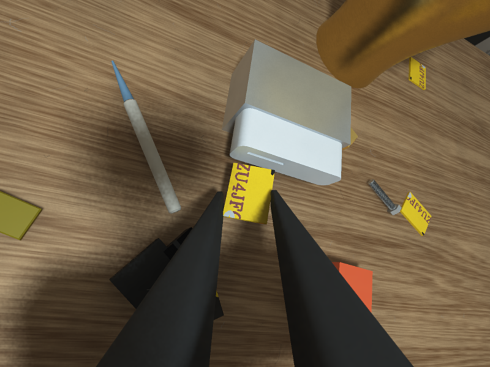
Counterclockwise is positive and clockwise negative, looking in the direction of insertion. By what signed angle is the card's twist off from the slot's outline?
+23°
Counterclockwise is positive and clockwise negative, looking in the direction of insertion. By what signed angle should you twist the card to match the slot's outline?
-23°
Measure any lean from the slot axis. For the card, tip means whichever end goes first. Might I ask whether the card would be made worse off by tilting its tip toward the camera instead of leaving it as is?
No
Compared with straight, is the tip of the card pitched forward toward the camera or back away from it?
The tip is pitched back away from the camera.
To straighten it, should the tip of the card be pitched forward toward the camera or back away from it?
The tip should be pitched forward toward the camera.
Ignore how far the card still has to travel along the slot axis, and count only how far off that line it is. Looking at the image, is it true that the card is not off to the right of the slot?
Yes
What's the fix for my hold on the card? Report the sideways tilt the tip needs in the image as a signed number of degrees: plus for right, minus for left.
-2°
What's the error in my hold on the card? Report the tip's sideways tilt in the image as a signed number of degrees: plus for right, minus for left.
2°
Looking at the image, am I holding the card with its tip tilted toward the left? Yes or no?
No
